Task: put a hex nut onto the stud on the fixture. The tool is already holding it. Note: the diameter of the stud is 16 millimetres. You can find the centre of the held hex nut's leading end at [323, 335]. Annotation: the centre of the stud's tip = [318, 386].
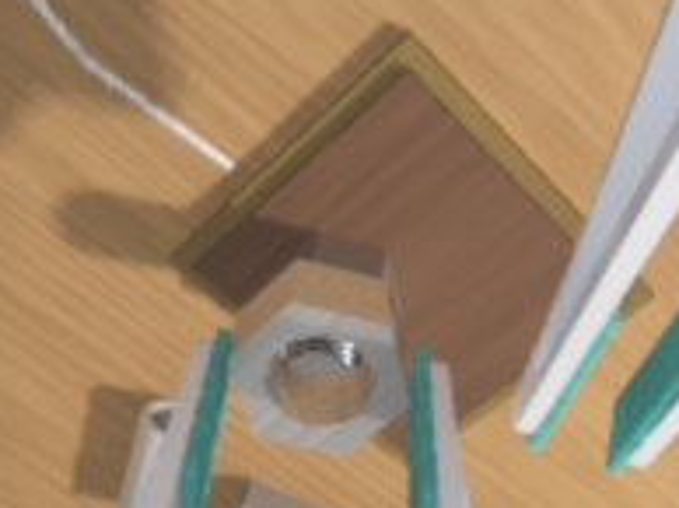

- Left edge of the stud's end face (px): [281, 378]
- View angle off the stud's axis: 36°
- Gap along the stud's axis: 19 mm
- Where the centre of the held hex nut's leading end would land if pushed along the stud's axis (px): [335, 279]
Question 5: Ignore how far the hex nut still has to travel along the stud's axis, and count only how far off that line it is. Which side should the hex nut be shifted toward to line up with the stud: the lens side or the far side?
the far side
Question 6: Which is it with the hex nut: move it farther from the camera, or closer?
Move it farther from the camera, 24 mm.
